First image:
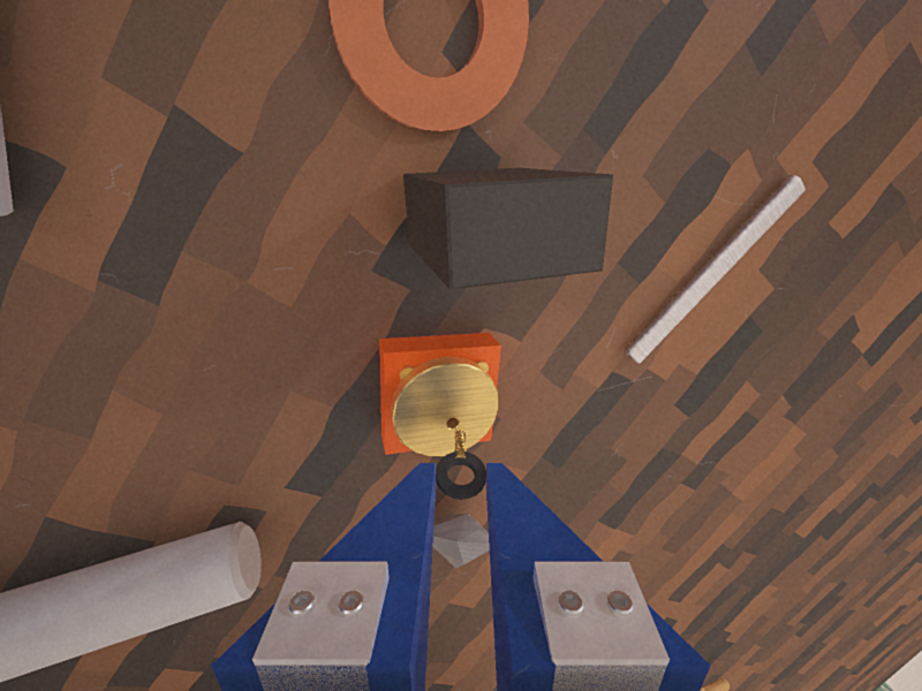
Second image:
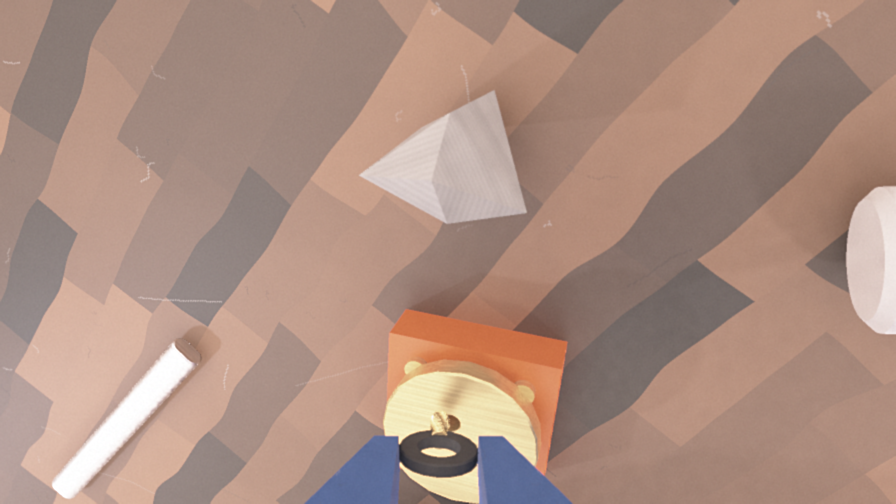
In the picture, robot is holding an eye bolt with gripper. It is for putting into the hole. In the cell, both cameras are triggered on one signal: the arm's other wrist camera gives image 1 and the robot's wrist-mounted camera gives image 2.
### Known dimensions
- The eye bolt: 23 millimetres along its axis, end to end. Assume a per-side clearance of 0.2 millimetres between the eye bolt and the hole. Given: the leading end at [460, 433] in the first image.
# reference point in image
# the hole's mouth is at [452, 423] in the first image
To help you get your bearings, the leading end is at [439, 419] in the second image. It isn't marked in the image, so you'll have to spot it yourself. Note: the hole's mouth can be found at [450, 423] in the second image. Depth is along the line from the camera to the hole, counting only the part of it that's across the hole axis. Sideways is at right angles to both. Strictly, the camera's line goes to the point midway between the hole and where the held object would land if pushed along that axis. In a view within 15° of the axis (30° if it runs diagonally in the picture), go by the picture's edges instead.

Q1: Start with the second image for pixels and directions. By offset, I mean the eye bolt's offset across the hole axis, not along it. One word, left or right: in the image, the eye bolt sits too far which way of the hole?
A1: left
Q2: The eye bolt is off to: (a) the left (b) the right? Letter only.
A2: a
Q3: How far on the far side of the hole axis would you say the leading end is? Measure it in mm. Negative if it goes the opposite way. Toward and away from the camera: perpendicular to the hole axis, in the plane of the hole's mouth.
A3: -1.8
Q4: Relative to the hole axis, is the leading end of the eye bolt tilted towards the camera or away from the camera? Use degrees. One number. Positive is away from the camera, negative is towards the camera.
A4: +19
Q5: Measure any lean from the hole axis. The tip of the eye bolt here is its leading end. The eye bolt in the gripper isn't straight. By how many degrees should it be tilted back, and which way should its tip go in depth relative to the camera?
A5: 19°, tip toward the camera
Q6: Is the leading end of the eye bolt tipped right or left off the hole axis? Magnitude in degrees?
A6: 9° left
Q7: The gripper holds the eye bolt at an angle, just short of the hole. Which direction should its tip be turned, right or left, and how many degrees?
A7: Right, 9 degrees
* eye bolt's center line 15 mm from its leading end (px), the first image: [460, 473]
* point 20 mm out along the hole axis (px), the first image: [471, 463]
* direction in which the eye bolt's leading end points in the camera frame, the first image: [-0.02, -0.64, 0.77]
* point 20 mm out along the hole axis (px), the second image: [422, 488]
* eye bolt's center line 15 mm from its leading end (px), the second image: [438, 451]
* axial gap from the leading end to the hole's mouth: 2.3 mm
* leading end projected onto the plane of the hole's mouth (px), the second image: [443, 412]
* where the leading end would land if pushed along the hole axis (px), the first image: [458, 429]
